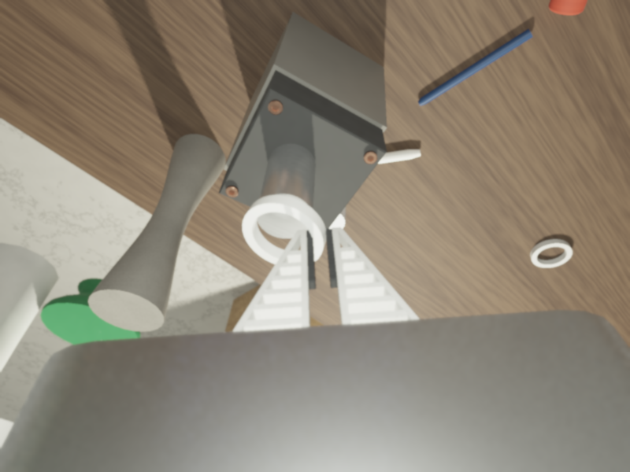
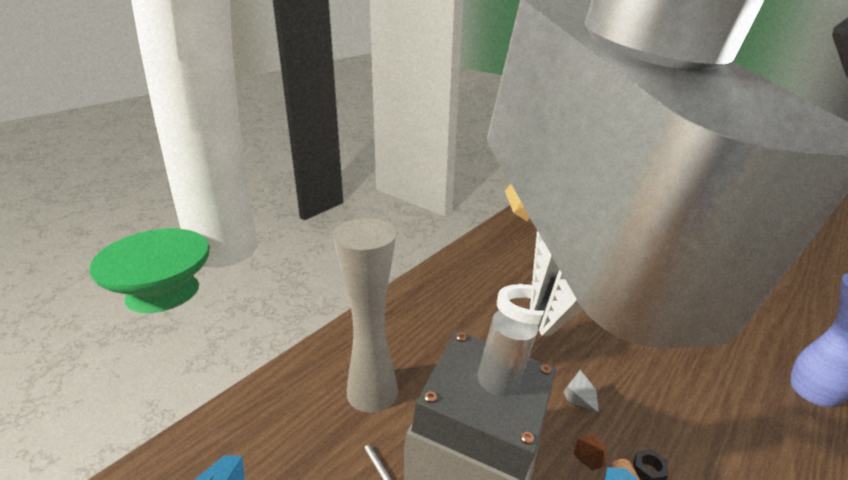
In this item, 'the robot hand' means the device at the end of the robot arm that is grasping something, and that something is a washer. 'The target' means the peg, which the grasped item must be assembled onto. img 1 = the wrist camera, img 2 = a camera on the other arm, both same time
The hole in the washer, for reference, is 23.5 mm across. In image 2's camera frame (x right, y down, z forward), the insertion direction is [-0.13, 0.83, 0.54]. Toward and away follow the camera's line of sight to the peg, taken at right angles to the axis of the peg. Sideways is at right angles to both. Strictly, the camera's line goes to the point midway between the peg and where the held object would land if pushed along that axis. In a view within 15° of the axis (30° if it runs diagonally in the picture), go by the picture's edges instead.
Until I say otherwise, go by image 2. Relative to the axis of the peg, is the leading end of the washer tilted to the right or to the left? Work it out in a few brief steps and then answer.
Leading end at (529, 308)
10 mm back along its center line: (532, 289)
If it were straight, that would be at (534, 292)
The difference has a component of 2.9 px to the left
At about 2.19 px/mm, that's 2.9 / 2.19 = 1.3 mm
Its tail end leans asin(1.3 / 10) = 7° that way, so its leading end points to the right
So: right
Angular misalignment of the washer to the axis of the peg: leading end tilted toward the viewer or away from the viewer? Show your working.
If it were straight, the washer would be seen about 52° from end-on
It's seen about 63° from end-on
Its tail end leans 63 - 52 = 11° away from the viewer, so its leading end points toward the viewer
So: toward
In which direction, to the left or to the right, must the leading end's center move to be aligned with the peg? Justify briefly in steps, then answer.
Leading end at (529, 308), peg at (515, 323)
Gap along the axis ≈ 11.8 mm
Pushed straight on, it lands at (523, 326)
Its miss has a component of 9.0 px to the right
Scale that way ≈ 2.09 px/mm
Offset = 9.0 / 2.09 = 4.3 mm
So: left
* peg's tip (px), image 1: (284, 217)
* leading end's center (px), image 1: (286, 228)
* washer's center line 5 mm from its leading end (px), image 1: (282, 237)
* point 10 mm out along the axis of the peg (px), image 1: (282, 233)
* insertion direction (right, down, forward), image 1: [0.03, -0.65, 0.76]
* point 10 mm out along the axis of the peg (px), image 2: (519, 308)
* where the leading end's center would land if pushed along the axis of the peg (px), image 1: (289, 209)
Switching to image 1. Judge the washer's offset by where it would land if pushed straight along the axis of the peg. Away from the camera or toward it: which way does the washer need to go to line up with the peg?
away
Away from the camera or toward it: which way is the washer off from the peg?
toward
